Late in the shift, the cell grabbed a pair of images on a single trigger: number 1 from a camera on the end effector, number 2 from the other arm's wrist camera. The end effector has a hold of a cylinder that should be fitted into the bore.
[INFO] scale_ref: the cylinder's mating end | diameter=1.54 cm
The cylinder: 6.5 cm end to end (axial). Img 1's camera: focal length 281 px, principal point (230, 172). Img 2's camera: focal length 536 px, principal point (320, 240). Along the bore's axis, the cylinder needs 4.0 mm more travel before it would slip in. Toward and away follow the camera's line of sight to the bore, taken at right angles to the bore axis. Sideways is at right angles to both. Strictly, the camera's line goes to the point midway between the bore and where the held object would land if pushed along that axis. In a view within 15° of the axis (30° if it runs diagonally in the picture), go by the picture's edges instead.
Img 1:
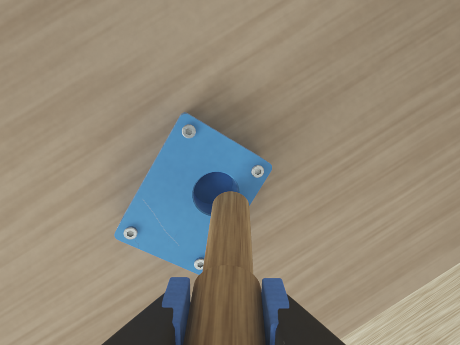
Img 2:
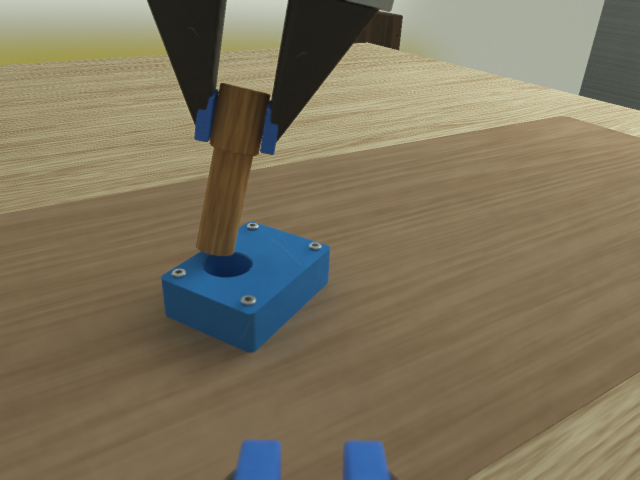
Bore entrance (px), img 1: (216, 194)
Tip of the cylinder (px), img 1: (230, 207)
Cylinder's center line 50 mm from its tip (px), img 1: (225, 317)
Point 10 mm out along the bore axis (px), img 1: (219, 202)
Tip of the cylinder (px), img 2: (215, 249)
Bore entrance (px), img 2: (227, 264)
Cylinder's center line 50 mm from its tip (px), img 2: (238, 127)
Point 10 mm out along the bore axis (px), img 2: (226, 242)
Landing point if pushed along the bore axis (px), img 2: (215, 257)
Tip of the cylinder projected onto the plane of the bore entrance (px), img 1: (229, 204)
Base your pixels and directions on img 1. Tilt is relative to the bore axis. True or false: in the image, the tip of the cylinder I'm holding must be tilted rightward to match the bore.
False
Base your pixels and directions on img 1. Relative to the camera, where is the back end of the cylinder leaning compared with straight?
Away from the camera
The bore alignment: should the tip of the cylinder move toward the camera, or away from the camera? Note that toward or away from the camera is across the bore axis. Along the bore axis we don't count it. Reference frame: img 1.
Toward
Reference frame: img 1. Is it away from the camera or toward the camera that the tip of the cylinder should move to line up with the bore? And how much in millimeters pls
Toward, 6.5 mm
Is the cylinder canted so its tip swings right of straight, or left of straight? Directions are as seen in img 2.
Left
